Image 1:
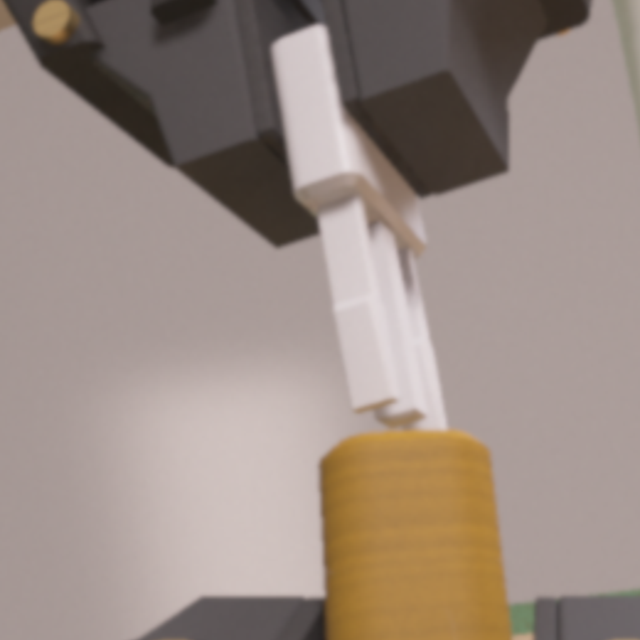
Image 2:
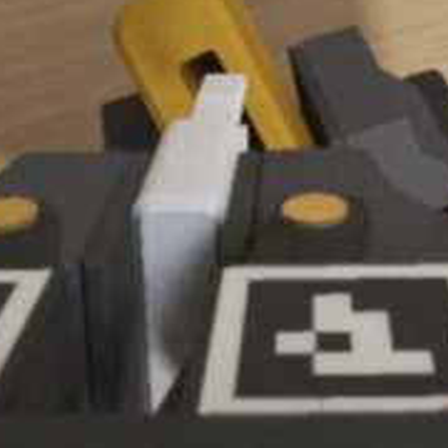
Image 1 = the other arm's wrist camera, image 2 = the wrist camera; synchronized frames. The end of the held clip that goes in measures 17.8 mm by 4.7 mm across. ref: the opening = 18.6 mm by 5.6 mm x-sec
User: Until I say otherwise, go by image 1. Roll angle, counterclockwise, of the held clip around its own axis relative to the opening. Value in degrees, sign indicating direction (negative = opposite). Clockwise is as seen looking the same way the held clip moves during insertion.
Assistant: -26

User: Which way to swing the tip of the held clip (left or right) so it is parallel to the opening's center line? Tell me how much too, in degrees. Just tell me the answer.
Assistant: 5° left

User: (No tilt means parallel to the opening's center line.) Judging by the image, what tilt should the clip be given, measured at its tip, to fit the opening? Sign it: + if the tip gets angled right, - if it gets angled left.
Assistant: -5°

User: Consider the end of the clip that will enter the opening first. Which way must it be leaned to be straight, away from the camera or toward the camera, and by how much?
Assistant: Toward the camera, 6°

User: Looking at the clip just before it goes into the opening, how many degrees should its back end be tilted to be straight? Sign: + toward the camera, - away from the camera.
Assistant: -6°

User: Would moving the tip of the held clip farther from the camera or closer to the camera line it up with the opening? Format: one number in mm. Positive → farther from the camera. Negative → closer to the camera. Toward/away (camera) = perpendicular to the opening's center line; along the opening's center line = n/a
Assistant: 0

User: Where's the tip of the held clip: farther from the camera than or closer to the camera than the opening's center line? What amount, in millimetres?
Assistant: 0 mm
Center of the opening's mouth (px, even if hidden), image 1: (408, 509)
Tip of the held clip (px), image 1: (402, 422)
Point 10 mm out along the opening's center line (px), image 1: (400, 421)
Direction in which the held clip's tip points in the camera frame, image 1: [0.21, 0.94, -0.25]
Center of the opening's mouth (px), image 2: (227, 119)
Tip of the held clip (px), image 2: (227, 137)
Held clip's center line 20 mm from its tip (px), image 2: (210, 207)
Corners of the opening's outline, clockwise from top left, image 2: (175, 66), (213, 46), (279, 171), (241, 190)
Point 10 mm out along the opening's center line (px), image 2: (224, 136)
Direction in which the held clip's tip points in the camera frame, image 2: [0.00, -0.23, 0.97]
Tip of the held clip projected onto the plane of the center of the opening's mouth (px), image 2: (229, 120)
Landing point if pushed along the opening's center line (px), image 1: (409, 507)
